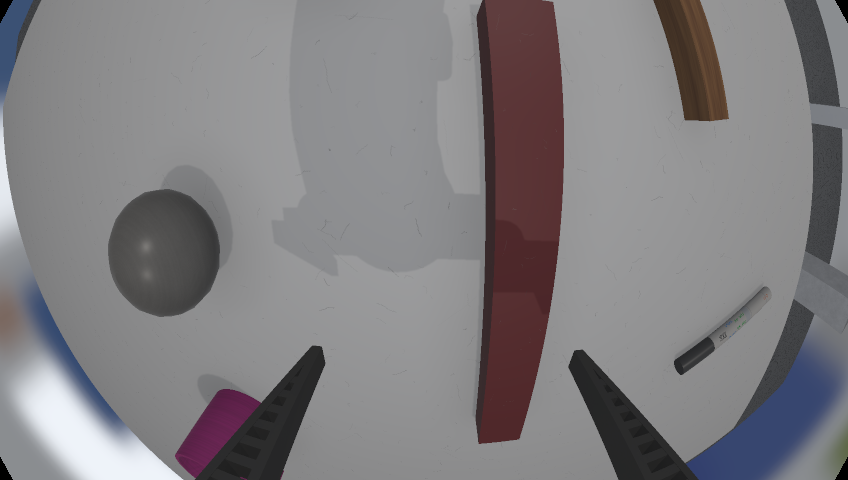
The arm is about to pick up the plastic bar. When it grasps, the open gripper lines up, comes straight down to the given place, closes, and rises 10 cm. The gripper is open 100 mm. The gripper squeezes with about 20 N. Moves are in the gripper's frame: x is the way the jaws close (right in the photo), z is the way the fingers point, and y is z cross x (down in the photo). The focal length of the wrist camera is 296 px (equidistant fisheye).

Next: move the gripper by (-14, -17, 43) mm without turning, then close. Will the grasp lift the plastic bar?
No.

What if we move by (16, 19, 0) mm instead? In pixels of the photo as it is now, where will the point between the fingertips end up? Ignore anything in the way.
(485, 395)

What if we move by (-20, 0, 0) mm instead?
(399, 362)
